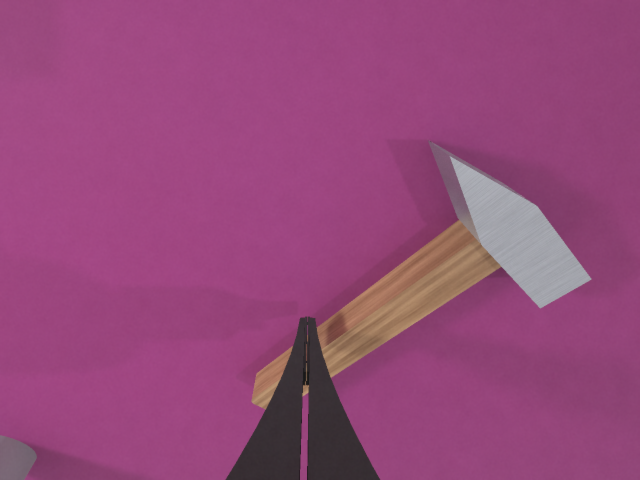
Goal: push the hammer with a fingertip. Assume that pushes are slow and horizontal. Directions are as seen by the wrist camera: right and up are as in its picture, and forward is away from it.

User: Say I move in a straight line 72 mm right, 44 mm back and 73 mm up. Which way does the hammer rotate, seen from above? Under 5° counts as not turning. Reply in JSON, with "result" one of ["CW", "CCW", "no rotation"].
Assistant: {"result": "CW"}

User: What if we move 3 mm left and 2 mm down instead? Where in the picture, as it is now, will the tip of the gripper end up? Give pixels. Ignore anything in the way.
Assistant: (301, 327)

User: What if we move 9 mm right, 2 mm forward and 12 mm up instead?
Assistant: (325, 297)
